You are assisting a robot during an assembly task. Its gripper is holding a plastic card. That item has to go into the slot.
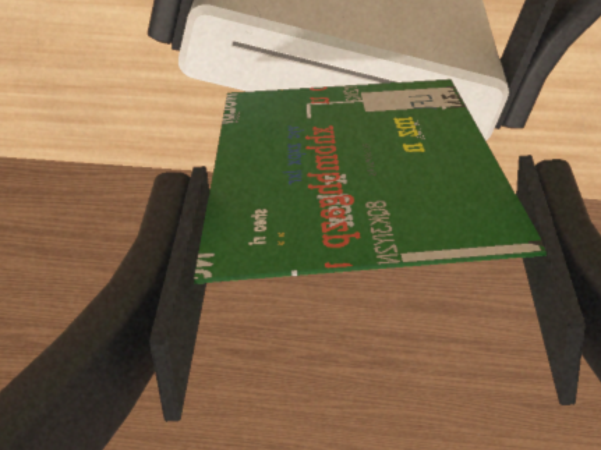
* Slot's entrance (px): (337, 69)
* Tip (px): (340, 87)
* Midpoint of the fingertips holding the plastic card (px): (364, 195)
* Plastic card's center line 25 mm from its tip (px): (347, 124)
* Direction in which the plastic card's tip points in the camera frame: [-0.11, -0.29, 0.95]
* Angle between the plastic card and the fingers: 12°
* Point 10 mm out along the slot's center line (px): (337, 90)
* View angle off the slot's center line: 30°
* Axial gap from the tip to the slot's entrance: 12.7 mm
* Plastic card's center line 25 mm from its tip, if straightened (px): (339, 146)
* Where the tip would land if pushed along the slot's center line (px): (340, 61)

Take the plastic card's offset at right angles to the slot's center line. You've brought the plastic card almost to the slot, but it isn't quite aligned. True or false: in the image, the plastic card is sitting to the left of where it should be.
False

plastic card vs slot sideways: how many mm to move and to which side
0.7 mm, left

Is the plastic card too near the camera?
Yes

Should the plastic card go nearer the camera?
No

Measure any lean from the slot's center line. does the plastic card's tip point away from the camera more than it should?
yes

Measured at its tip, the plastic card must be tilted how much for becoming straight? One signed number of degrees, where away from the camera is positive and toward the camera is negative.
-13°

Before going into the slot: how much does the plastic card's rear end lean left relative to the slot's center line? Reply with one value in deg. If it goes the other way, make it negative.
-4

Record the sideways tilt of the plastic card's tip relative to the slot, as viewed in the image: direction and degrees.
Left, 4°

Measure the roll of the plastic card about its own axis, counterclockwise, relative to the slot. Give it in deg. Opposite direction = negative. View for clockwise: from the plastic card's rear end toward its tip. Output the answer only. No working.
+18

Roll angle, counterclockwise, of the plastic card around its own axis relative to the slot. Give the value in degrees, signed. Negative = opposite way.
+18
